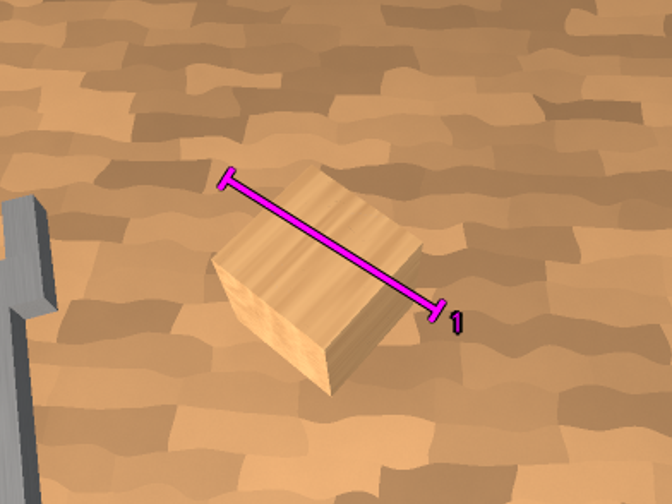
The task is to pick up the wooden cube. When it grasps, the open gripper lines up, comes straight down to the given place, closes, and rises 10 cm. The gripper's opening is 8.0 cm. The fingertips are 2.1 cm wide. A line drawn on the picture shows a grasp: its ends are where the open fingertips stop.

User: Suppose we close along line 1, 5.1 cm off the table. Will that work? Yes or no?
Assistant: No
